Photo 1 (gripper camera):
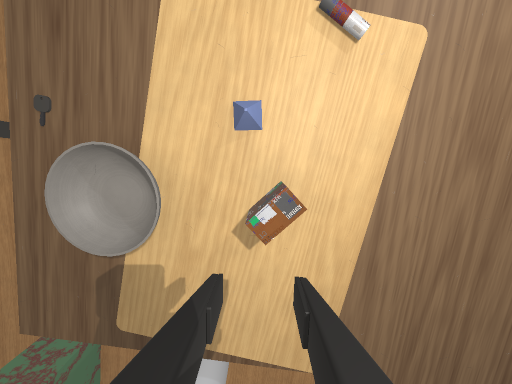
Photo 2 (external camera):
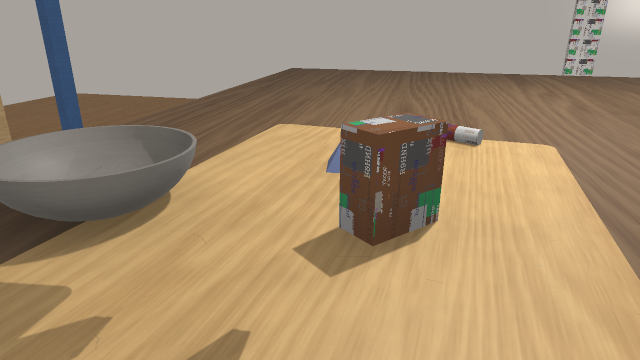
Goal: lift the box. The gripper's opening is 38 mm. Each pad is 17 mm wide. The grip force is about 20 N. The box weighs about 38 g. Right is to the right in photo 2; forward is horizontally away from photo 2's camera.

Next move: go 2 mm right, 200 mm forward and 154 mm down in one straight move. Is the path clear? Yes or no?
Yes
